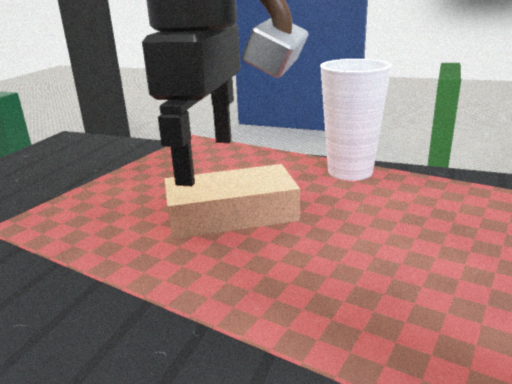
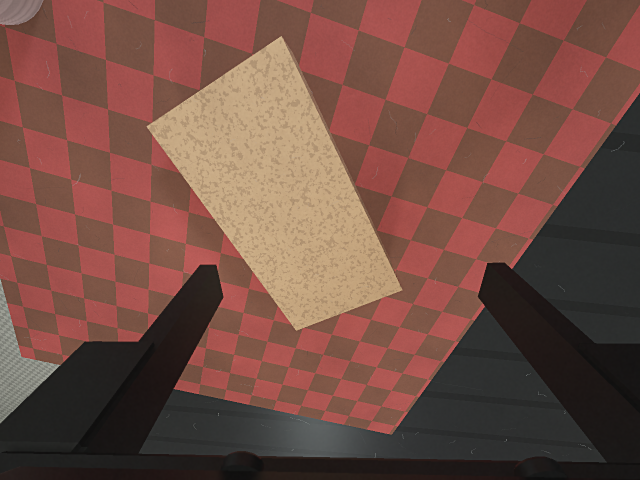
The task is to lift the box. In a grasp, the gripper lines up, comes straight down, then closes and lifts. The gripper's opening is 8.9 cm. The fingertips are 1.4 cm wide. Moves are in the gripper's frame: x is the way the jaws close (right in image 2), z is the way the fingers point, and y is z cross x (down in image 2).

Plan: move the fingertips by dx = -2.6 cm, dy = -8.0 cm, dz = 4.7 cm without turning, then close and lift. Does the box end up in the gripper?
No.

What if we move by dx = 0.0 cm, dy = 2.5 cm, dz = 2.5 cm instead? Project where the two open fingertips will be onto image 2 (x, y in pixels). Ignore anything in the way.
[249, 293] and [441, 292]

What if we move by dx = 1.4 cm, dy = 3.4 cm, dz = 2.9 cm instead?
[282, 302] and [464, 302]

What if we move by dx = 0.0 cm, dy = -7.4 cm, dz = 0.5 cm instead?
[174, 20] and [543, 6]

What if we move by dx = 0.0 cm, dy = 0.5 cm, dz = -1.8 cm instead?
[203, 329] and [507, 330]

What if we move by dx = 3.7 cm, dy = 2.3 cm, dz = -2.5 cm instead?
[328, 388] and [636, 391]

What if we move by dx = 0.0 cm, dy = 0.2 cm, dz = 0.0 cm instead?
[222, 285] and [479, 284]

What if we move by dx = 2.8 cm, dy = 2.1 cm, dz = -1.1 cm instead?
[301, 348] and [567, 350]

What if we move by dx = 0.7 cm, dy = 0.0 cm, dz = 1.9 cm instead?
[255, 252] and [475, 251]
